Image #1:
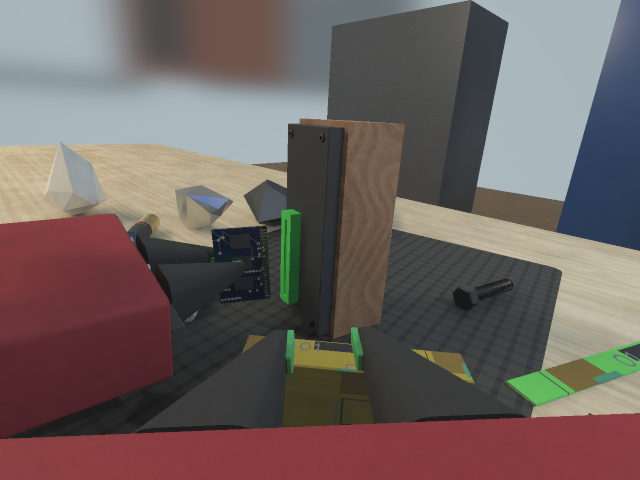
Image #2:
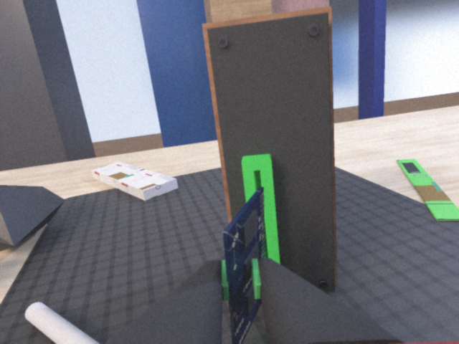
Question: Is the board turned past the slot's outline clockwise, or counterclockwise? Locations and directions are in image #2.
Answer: clockwise
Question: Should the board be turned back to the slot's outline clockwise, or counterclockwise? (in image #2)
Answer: counterclockwise
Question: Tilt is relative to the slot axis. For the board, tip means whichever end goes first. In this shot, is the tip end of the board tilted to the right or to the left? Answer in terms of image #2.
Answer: It's tilted to the right.
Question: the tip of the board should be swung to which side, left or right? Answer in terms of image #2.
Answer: left
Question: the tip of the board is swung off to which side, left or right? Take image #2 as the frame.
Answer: right
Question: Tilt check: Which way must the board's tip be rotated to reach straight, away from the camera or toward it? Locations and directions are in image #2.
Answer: The tip must be rotated 5° away from the camera.
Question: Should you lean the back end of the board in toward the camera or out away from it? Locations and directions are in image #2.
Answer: toward
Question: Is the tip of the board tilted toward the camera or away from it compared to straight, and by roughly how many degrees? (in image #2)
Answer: Toward the camera, 5°
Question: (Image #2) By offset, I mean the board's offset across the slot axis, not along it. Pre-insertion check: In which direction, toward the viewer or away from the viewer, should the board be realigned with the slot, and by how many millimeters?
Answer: Toward the viewer, 1.2 mm
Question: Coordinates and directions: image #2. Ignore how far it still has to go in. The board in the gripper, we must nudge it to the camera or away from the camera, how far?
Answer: To the camera, 1.2 mm.
